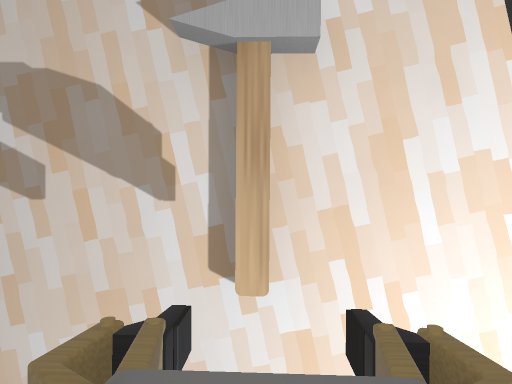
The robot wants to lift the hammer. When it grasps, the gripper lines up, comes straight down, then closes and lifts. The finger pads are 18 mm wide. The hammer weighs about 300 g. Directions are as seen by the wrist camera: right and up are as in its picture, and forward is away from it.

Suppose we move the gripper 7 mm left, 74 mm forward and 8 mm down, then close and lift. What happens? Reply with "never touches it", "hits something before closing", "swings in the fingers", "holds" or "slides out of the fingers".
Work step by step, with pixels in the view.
Open fingertips: [205, 290] and [300, 292]
Their height above the table: 7 mm
Way in: clear.
The fingers overlap it by 10 mm from their tips.
Width at the pads: 19 mm
Once gripped, the pads press on it head-on.
Weight: about 300 g
Center of mass: [258, 42], 150 mm horizontally from the middle of where it's gripped
That's more twist than the pads can resist.
Answer: swings in the fingers

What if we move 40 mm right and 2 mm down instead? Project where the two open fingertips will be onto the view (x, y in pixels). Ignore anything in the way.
[292, 333] and [448, 337]

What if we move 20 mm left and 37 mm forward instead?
[167, 296] and [285, 299]
